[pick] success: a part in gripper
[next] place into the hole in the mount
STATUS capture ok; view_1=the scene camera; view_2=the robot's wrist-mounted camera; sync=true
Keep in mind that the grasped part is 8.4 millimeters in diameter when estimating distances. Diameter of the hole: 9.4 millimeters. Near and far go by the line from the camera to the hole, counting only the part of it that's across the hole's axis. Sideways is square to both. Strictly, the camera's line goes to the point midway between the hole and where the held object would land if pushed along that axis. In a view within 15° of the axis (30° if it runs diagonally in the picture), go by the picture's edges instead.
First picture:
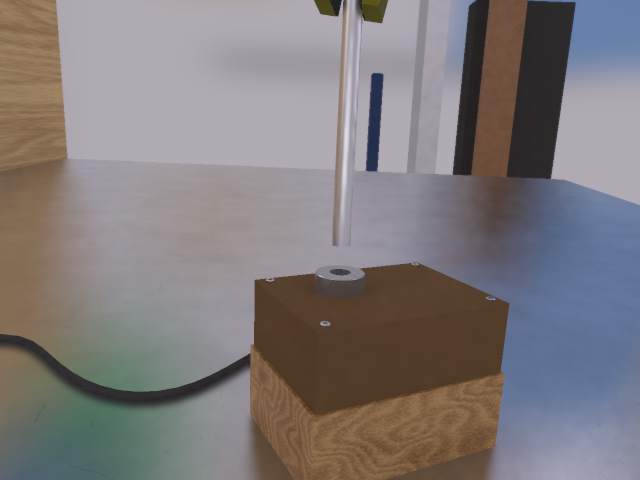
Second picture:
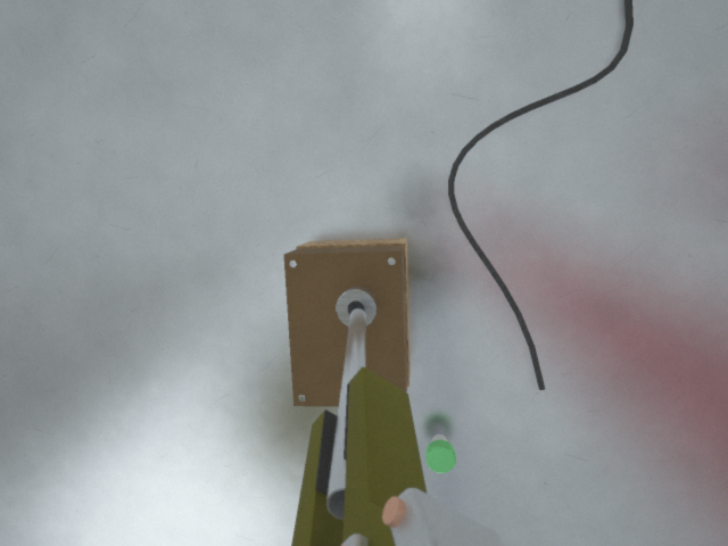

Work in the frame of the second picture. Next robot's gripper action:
Tilt the part's rear end 7° left, pivoting on its tip. Move the part 2.9 mm left. Then slide it straight in.
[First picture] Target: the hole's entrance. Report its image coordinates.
(340, 272)
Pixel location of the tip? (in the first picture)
(340, 245)
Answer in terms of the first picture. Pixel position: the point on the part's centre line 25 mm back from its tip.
(343, 188)
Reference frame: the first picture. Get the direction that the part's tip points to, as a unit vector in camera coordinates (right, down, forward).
[-0.05, 0.99, 0.13]
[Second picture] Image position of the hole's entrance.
(355, 309)
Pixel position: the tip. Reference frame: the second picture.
(358, 316)
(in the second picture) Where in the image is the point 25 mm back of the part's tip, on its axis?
(357, 332)
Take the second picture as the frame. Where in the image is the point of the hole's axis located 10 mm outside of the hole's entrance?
(353, 313)
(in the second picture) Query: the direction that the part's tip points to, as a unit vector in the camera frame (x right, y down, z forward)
[0.01, -0.21, 0.98]
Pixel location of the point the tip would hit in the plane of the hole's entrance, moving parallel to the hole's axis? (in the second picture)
(360, 311)
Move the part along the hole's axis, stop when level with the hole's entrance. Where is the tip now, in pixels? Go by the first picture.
(339, 270)
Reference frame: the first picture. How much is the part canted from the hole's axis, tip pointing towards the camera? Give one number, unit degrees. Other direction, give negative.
7
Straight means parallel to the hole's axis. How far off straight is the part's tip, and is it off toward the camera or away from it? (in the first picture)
7°, toward the camera
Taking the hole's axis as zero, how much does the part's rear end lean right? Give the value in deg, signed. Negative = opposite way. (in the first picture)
0
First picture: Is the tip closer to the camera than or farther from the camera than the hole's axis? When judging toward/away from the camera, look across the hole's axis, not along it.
Farther
